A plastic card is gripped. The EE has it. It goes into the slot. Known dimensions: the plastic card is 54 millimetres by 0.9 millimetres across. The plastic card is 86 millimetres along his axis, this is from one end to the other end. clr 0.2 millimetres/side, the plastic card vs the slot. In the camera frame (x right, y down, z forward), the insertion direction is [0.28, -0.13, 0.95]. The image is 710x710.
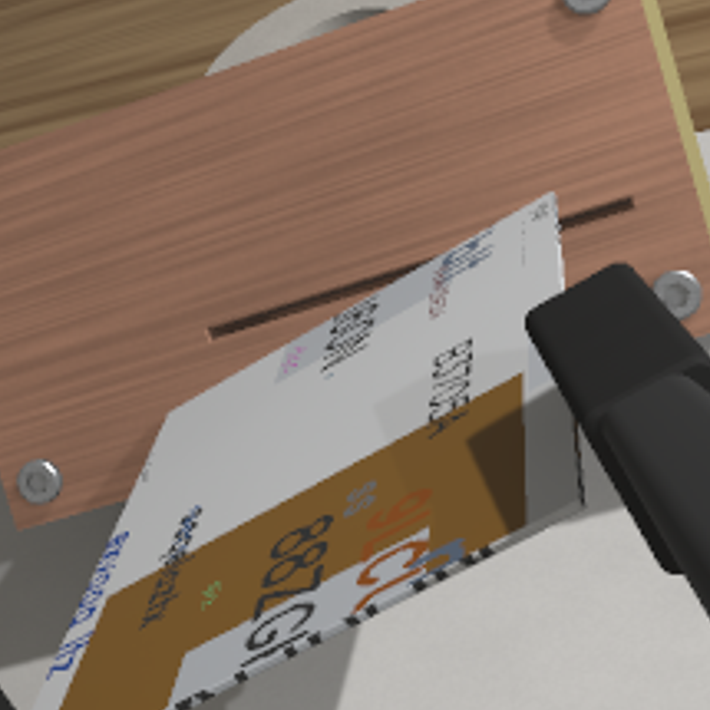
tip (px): (354, 309)
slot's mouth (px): (412, 271)
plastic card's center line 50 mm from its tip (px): (313, 476)
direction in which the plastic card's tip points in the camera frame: [0.17, -0.39, 0.91]
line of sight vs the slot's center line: 9 degrees
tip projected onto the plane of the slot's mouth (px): (367, 305)

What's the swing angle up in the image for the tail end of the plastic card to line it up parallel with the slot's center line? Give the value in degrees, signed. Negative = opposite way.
+15

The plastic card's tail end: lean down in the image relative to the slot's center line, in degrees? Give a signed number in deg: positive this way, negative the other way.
+15

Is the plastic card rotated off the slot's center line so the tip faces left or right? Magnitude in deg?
left, 6 degrees

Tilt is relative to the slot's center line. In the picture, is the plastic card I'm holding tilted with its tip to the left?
Yes

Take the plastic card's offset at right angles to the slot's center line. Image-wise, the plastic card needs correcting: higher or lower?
Higher

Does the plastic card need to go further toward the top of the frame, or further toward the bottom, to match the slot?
Further toward the top

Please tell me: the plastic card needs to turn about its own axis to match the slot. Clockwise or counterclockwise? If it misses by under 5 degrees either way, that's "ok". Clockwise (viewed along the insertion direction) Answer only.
clockwise

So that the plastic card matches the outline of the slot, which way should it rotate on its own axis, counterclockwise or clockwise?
clockwise

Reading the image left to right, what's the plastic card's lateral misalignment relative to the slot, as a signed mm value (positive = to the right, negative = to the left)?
-5.6 mm
